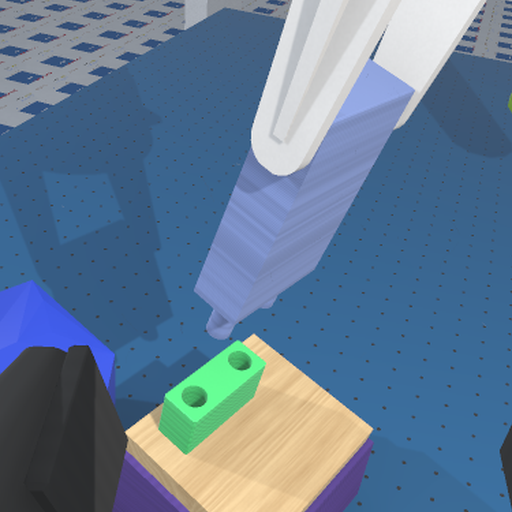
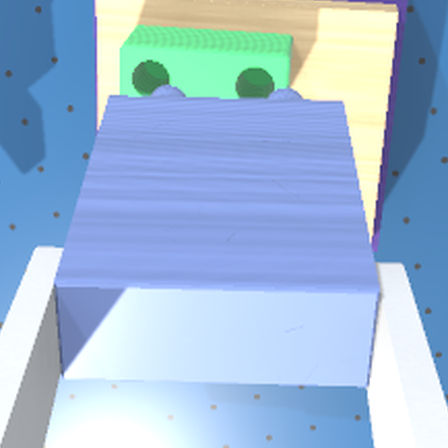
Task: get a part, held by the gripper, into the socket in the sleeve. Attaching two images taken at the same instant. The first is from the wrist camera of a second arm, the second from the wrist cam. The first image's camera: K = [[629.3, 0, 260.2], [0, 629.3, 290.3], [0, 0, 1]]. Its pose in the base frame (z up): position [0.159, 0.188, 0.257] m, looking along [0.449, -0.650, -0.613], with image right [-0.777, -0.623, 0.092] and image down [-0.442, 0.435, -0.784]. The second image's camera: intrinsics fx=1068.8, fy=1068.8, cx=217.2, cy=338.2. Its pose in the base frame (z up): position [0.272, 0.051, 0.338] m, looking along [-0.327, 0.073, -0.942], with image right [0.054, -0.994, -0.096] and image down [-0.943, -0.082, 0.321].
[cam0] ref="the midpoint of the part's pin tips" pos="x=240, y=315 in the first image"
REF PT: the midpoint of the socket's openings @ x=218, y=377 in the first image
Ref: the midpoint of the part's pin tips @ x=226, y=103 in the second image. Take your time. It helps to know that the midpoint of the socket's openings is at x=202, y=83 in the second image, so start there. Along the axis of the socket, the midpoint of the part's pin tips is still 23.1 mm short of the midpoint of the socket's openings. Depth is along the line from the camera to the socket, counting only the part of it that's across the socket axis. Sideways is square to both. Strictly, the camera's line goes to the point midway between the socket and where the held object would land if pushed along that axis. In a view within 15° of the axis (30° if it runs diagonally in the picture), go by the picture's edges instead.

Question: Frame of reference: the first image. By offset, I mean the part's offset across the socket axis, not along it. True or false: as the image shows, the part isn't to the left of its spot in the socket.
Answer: True
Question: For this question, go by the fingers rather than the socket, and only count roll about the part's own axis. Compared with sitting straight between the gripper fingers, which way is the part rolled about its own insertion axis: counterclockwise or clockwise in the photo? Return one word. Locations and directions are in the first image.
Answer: counterclockwise
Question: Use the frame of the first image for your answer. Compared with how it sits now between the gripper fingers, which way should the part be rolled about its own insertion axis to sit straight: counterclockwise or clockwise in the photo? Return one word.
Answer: clockwise
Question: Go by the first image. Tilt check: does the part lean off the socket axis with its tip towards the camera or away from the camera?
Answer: Towards
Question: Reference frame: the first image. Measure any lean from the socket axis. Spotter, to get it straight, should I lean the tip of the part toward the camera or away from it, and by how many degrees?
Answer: Away from the camera, 2°
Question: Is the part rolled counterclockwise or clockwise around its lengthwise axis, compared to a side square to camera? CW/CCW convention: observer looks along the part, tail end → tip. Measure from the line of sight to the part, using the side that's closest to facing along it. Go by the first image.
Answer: Clockwise
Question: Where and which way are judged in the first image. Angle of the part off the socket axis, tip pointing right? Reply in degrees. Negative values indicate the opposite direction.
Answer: -7
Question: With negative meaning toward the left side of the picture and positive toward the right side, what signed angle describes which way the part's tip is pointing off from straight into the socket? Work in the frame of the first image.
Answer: -7°
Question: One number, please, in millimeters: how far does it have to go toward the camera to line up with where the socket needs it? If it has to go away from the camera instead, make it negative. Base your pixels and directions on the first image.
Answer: +7.7 mm
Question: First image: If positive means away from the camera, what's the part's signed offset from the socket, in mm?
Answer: +7.7 mm
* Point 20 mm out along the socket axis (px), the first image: x=229, y=338
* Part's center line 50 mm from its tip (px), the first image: x=301, y=189
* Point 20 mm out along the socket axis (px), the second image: x=190, y=110
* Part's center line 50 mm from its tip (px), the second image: x=220, y=227
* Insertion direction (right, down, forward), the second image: [0.10, -0.48, 0.87]
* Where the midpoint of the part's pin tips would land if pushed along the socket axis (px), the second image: x=237, y=72
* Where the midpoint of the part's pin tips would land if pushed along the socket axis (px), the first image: x=226, y=361
